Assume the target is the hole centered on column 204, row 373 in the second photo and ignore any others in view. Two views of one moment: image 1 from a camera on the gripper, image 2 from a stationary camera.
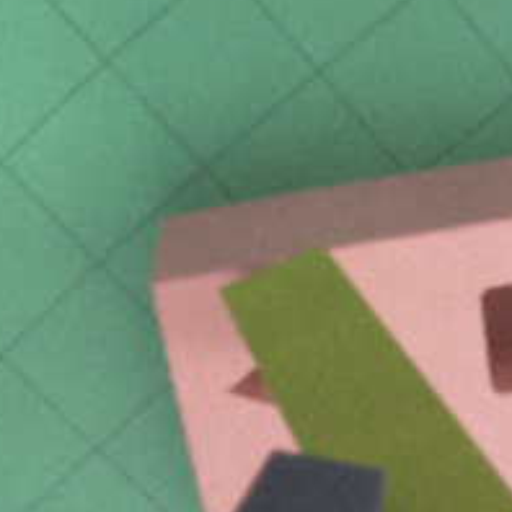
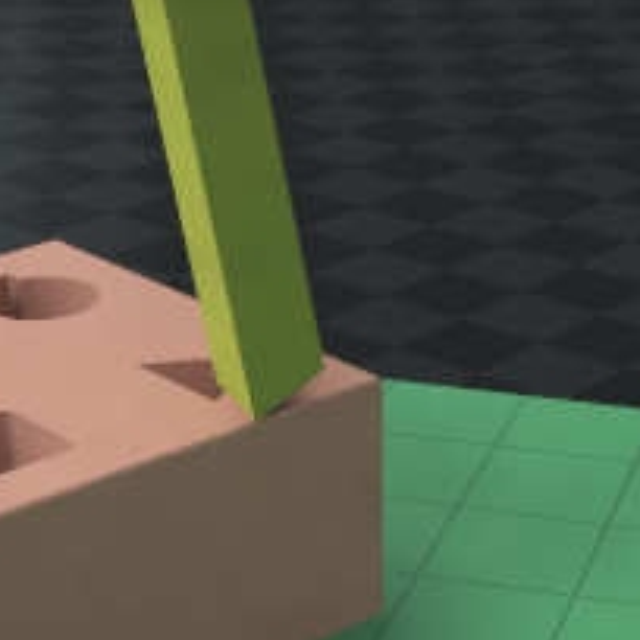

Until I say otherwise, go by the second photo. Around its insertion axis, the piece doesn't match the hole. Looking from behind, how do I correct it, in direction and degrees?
Counter-clockwise by 20°

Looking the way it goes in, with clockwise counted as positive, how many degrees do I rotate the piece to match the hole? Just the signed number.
-20

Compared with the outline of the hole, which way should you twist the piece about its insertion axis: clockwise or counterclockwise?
Twist it counterclockwise.

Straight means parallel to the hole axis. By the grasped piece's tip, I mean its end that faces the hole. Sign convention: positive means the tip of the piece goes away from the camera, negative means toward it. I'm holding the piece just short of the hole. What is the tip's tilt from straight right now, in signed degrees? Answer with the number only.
2

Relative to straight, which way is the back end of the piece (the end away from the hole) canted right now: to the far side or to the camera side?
Camera side

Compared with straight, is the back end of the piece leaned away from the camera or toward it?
Toward the camera

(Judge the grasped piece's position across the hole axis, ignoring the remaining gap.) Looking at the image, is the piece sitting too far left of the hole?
No

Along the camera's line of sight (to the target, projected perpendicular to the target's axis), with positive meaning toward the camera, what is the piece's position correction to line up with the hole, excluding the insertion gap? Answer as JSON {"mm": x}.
{"mm": -9}

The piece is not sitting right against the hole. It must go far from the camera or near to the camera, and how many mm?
Far from the camera, by 9 mm.

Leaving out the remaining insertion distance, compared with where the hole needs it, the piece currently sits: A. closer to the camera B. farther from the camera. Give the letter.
A

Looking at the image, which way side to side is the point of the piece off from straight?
Right

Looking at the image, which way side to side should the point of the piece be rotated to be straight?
Left

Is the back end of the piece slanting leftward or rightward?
It slants leftward.
